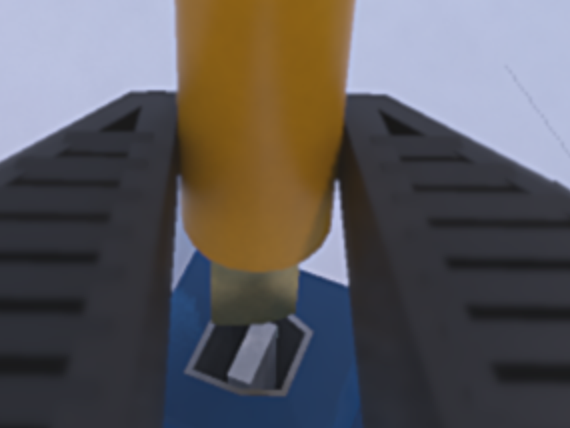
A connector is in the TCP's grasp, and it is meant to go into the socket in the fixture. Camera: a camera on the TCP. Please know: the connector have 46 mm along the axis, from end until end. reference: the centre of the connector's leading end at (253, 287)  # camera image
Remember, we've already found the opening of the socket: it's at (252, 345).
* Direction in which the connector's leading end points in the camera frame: [0.00, 0.75, 0.66]
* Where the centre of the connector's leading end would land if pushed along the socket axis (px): (253, 322)
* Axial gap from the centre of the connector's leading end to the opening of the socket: 6 mm
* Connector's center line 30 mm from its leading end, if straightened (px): (252, 49)
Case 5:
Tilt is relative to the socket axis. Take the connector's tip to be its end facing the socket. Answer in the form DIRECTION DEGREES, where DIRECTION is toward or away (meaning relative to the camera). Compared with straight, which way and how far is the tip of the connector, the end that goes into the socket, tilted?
toward 2
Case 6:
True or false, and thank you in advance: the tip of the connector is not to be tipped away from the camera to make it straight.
False
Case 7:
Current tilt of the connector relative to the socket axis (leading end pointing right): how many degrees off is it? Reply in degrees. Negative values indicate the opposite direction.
-1
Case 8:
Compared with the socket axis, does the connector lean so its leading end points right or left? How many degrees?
Left, 1 degree
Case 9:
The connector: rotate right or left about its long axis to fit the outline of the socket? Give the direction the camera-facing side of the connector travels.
Left
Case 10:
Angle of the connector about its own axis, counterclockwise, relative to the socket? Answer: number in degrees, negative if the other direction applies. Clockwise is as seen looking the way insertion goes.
+23
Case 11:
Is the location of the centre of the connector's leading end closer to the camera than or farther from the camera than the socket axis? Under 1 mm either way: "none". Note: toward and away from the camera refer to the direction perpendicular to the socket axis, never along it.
Farther
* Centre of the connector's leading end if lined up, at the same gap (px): (252, 310)
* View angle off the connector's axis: 35 degrees
